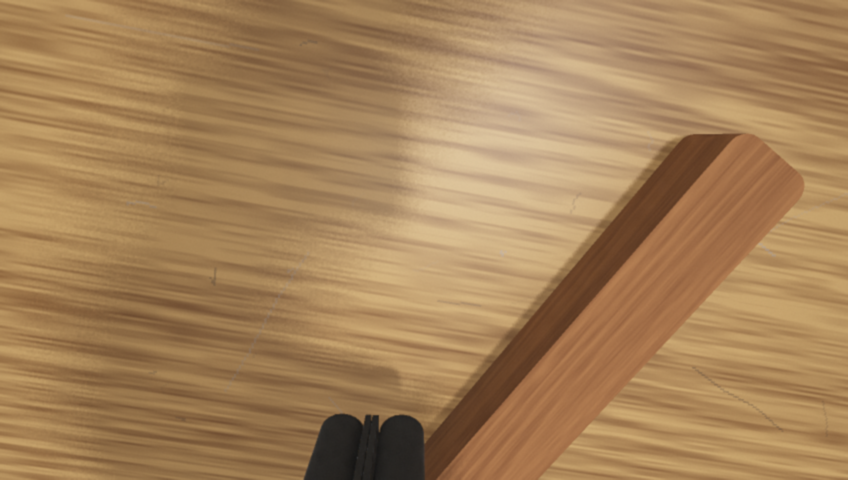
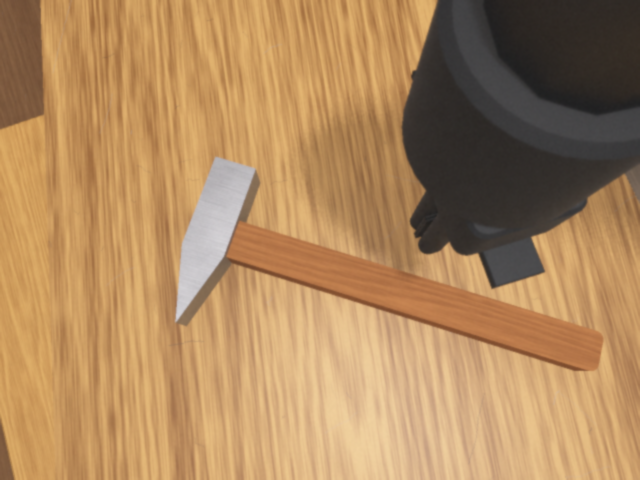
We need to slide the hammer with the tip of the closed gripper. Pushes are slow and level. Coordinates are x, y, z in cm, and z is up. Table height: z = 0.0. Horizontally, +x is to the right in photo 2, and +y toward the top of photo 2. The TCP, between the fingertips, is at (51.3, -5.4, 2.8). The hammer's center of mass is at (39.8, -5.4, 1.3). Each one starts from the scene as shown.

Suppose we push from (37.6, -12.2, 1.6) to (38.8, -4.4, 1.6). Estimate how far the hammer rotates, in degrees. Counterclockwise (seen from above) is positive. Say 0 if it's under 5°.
-24

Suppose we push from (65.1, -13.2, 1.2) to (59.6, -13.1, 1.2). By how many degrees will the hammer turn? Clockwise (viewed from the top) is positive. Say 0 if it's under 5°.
0

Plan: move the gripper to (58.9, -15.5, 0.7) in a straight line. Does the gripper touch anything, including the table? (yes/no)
yes
